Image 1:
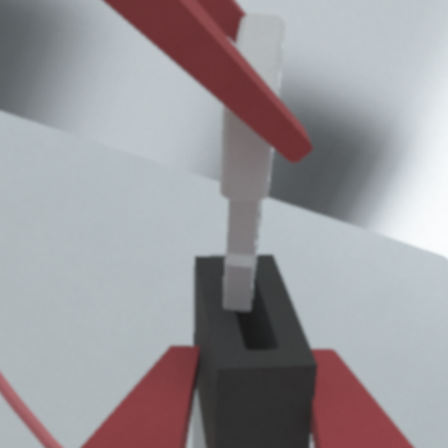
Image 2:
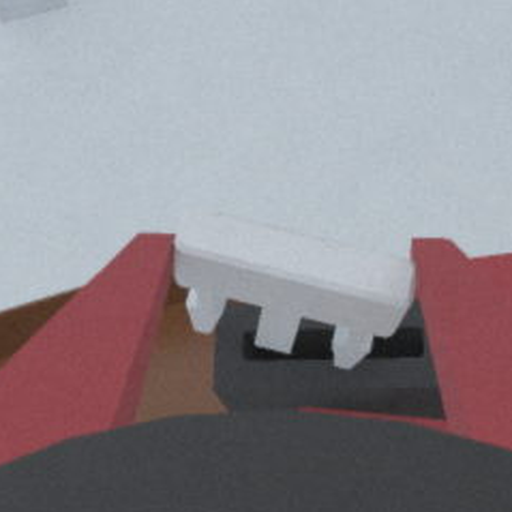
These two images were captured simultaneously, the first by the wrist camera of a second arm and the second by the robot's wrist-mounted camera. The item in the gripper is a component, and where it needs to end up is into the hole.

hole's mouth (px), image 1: (248, 304)
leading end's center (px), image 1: (243, 260)
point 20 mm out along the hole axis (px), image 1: (253, 210)
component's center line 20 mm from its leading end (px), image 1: (249, 178)
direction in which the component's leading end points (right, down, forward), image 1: [-0.04, 0.76, 0.65]
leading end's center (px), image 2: (274, 336)
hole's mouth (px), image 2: (332, 343)
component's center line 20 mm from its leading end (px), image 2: (283, 304)
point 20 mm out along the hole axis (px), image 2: (320, 310)
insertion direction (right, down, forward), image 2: [0.18, 0.45, 0.87]
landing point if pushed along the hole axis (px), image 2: (278, 344)
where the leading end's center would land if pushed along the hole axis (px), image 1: (242, 280)

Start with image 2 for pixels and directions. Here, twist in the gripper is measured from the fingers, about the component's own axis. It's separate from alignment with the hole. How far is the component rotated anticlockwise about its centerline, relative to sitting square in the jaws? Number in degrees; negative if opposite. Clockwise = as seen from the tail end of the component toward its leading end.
-12

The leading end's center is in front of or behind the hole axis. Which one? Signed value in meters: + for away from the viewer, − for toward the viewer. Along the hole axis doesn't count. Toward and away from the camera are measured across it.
0.0042

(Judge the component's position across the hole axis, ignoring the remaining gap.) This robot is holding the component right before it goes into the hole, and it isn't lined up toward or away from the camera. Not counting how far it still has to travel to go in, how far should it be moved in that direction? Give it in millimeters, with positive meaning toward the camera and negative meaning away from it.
+4.2 mm

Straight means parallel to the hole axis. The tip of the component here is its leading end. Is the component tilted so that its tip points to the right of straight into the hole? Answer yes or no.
no

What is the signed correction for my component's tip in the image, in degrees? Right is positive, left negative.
12°

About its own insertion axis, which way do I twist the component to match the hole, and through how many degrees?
Counterclockwise, through 12 degrees.

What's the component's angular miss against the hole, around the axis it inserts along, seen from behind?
12 degrees clockwise

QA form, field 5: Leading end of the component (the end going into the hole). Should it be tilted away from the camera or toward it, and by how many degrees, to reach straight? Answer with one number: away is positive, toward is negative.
-6°

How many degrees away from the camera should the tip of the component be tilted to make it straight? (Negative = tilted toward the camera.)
-6°

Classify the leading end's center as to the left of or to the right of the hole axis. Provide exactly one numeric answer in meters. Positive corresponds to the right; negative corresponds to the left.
-0.0099

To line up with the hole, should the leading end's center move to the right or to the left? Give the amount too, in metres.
0.0099 m right

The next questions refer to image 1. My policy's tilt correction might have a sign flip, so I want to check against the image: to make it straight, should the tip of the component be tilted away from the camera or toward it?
The tip should be tilted toward the camera.

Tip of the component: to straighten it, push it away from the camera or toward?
Toward
